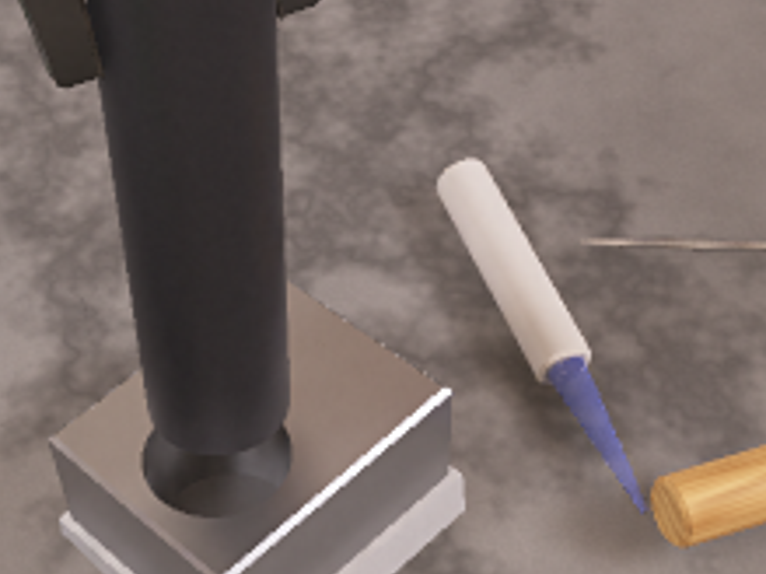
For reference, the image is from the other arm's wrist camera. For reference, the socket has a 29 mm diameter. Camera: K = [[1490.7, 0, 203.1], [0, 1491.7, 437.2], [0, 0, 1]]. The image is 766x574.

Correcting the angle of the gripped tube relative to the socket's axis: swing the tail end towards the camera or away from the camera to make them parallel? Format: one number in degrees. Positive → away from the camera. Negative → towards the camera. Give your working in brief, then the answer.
If it were straight, the gripped tube would be seen about 40° from end-on
It's seen about 41° from end-on
Its tail end leans 41 - 40 = 1° away from the camera, so its leading end points towards the camera
Final answer: -1
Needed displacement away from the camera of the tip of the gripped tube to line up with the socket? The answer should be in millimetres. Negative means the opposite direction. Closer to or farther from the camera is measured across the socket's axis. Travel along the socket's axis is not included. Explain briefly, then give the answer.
Leading end at (218, 399), socket at (216, 455)
Gap along the axis ≈ 9.9 mm
Pushed straight in, it lands at (223, 431)
Its miss has a component of 22.1 px away from the camera
Scale that way ≈ 4.09 px/mm
Offset = 22.1 / 4.09 = 5.4 mm
Final answer: -5.4
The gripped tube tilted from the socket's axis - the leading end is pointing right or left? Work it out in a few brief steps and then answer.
Leading end at (218, 399)
50 mm back along its center line: (199, 198)
If it were straight, that would be at (188, 204)
The difference has a component of 11.9 px right
At about 6.17 px/mm, that's 11.9 / 6.17 = 1.9 mm
Its tail end leans asin(1.9 / 50) = 2° that way, so its leading end points left
Final answer: Left
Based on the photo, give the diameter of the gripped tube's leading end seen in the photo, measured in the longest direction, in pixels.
144 px
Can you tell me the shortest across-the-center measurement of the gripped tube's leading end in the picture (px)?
108 px
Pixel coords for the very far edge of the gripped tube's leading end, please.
(210, 347)
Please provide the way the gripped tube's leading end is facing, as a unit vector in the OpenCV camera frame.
[0.07, 0.63, 0.77]
